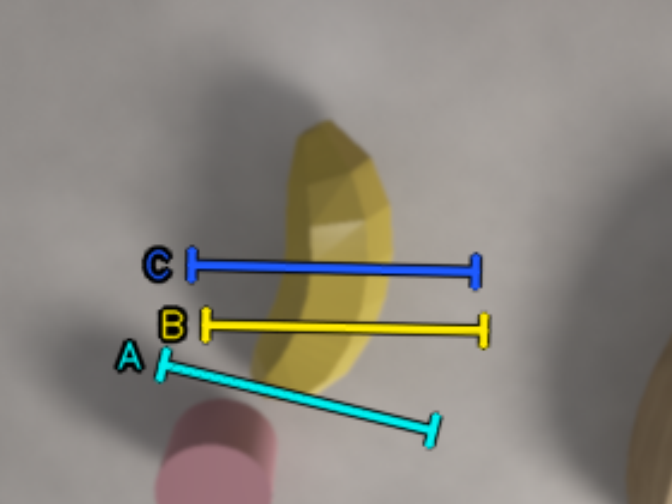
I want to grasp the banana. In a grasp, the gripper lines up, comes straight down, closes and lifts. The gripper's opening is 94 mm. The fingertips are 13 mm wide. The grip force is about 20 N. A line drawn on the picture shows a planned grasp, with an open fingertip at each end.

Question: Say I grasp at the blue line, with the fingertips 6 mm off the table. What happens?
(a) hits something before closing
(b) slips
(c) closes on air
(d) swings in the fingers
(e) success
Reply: e
